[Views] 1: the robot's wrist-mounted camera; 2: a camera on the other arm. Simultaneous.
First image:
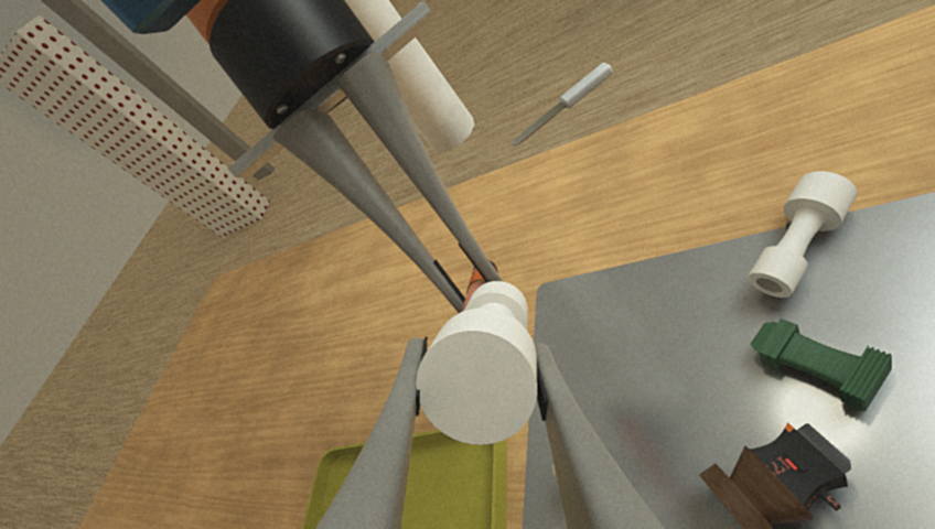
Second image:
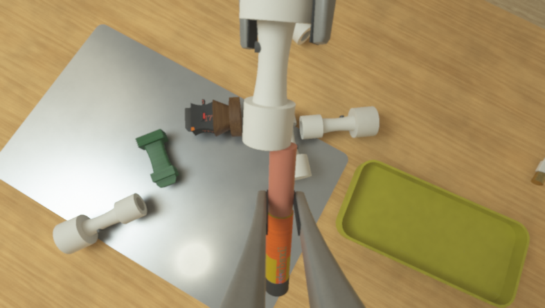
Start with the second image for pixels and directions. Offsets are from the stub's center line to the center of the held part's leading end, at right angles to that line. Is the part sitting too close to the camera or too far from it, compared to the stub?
Too far

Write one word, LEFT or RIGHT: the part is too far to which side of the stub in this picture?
LEFT

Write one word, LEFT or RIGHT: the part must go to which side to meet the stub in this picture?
RIGHT

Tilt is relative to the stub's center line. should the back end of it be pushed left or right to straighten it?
left

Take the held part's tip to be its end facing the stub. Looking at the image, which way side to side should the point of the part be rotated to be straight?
Right

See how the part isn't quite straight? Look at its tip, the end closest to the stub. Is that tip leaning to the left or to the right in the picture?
Left

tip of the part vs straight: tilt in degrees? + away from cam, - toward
+2°

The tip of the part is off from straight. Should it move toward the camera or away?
toward
